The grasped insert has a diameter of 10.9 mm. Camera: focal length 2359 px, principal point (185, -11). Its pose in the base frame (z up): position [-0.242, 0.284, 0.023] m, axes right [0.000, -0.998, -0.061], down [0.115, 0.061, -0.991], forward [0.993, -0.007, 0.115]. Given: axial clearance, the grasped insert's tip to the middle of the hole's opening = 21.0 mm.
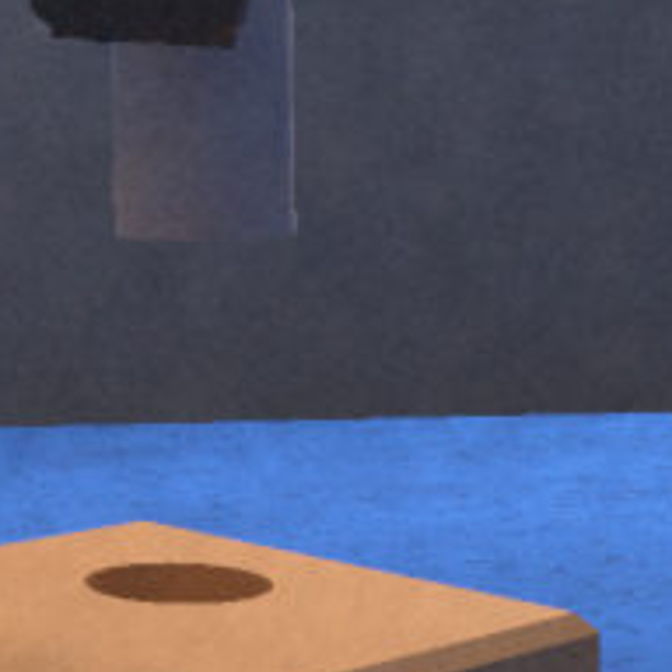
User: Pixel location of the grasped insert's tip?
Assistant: (205, 233)
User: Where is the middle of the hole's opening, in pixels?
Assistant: (178, 582)
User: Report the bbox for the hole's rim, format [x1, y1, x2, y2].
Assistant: [84, 562, 273, 604]
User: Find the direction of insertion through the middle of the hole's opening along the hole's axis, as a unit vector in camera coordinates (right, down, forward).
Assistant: [-0.02, 1.00, -0.03]
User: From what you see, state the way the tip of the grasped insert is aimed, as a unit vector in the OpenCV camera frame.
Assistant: [0.02, 1.00, -0.03]
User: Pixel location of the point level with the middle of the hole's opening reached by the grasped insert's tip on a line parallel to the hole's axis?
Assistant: (196, 583)
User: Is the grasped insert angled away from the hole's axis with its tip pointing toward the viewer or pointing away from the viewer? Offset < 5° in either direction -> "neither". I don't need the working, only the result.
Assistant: neither
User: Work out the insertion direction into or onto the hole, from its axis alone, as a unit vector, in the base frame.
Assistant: [0.08, 0.09, -0.99]
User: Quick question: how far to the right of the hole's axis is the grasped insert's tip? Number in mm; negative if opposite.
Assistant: 1.1
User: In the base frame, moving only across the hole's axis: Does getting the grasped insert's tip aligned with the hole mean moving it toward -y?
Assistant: no
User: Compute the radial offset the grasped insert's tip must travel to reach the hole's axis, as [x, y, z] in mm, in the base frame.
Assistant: [0.1, 1.1, 0.1]
